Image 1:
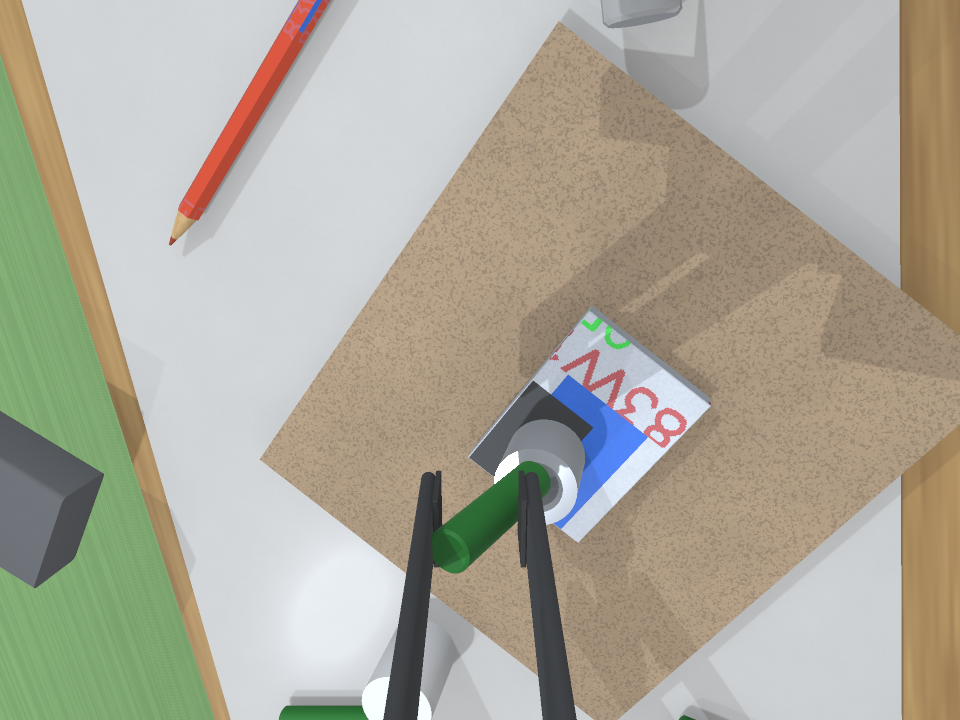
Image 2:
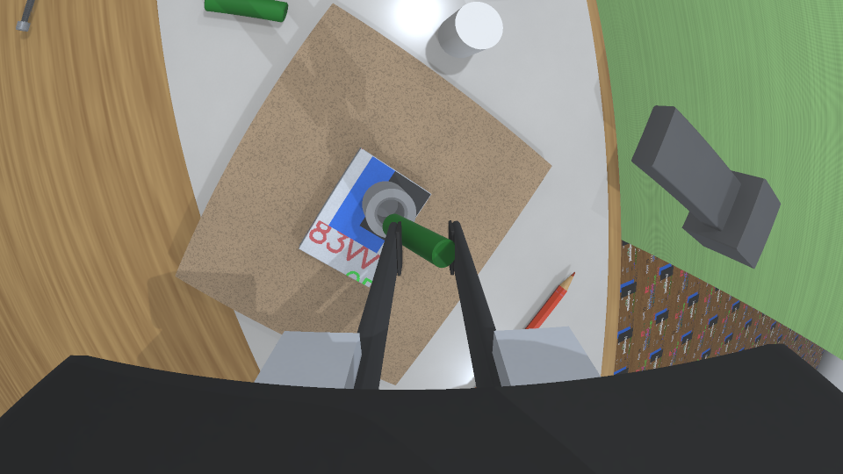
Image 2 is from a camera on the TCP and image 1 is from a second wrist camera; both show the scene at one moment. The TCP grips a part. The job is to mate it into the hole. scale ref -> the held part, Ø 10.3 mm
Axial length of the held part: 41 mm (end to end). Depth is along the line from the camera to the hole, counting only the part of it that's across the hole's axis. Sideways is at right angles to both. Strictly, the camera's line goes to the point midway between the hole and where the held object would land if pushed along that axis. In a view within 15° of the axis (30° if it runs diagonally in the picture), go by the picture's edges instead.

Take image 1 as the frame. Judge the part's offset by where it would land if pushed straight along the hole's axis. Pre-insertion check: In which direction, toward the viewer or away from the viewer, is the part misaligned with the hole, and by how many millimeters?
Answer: Toward the viewer, 4.1 mm
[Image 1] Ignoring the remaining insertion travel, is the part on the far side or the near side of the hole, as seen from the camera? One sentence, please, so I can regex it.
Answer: It is on the near side.
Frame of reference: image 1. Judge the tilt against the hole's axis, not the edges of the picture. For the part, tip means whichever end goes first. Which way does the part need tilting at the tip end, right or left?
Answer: Left
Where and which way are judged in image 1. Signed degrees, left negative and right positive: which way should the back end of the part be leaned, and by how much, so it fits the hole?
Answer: +16.6°
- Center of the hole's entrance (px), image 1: (535, 487)
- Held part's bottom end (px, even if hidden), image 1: (533, 478)
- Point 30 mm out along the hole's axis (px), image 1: (513, 547)
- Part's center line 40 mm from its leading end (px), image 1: (450, 550)
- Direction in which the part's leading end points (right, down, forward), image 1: [0.50, -0.25, 0.83]
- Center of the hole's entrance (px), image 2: (391, 213)
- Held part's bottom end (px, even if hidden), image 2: (392, 225)
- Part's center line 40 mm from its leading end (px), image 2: (443, 253)
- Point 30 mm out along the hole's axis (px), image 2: (403, 233)
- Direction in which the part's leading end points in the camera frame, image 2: [-0.50, -0.27, 0.82]
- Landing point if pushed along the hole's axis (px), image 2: (391, 223)
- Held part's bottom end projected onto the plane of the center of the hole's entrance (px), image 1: (535, 473)
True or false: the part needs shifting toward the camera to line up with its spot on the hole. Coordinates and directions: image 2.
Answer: True
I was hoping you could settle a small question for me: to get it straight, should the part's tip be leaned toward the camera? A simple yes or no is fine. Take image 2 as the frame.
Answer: No
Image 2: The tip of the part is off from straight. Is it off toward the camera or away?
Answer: toward
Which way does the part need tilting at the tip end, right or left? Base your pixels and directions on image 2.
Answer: Right
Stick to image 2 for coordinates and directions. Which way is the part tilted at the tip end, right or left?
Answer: Left
